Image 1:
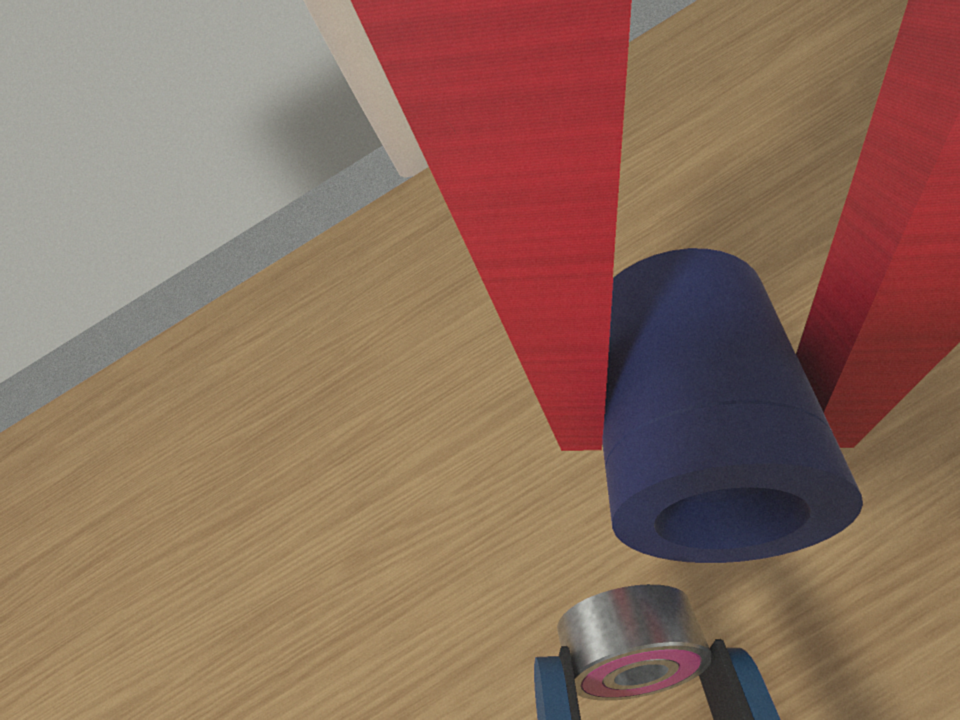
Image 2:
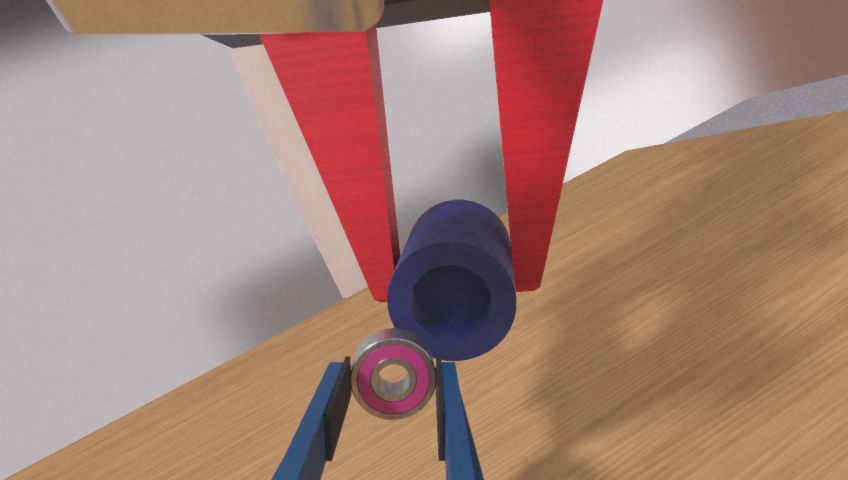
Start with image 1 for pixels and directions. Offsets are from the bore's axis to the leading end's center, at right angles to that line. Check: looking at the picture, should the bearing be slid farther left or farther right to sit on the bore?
Farther right

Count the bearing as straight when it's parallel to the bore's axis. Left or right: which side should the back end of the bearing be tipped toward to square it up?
Left

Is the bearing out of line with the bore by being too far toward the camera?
No

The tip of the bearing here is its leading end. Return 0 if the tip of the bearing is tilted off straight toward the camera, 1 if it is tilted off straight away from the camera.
1
